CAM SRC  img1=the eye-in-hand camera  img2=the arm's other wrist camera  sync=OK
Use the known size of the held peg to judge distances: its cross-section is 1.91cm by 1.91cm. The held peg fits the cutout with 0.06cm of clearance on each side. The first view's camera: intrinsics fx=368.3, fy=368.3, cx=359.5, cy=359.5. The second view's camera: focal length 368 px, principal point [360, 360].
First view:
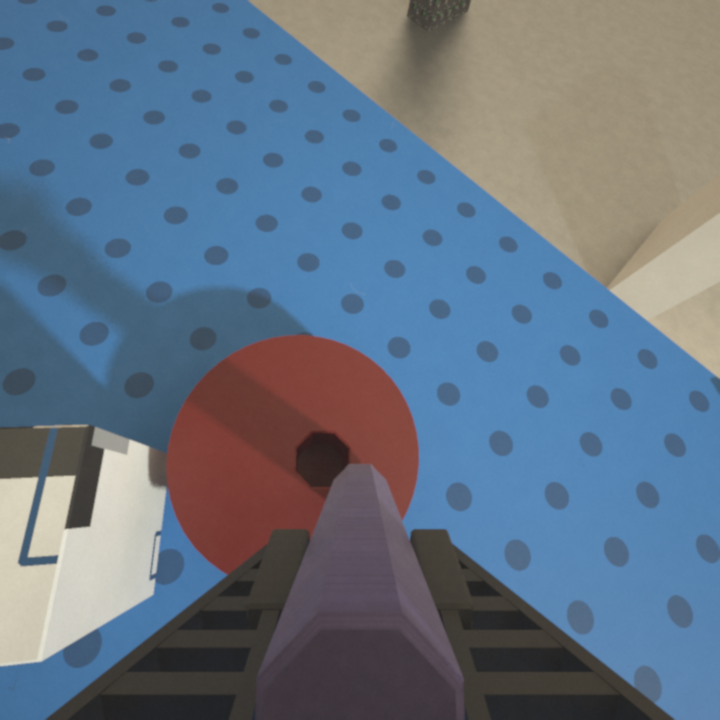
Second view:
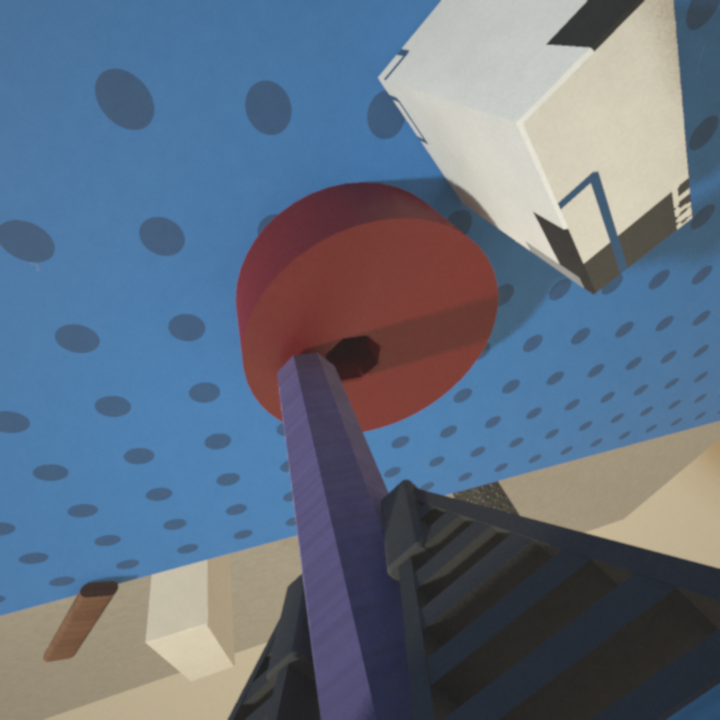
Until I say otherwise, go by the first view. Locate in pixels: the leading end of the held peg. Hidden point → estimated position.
[359, 490]
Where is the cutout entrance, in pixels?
[322, 458]
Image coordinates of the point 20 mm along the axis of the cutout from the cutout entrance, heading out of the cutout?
[325, 452]
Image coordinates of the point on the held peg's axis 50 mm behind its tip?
[359, 535]
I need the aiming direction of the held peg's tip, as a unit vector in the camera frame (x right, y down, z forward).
[0.00, 0.14, 0.99]
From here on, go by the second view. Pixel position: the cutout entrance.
[353, 360]
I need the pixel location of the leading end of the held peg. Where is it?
[306, 377]
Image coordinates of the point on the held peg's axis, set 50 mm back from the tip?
[335, 484]
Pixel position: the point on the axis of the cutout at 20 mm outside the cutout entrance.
[371, 400]
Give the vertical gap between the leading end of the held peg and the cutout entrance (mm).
4 mm
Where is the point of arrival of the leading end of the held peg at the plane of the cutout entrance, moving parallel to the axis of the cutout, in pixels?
[304, 370]
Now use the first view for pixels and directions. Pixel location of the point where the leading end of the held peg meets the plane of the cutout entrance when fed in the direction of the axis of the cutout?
[358, 490]
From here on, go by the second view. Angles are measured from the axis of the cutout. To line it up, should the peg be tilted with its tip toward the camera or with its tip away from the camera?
Tilt it 15.4° with its tip toward the camera.
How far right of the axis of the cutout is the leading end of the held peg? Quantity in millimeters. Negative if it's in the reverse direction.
-18
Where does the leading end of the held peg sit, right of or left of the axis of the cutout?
Left
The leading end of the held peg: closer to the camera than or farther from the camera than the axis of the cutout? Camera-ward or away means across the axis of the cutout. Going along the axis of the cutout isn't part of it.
Closer
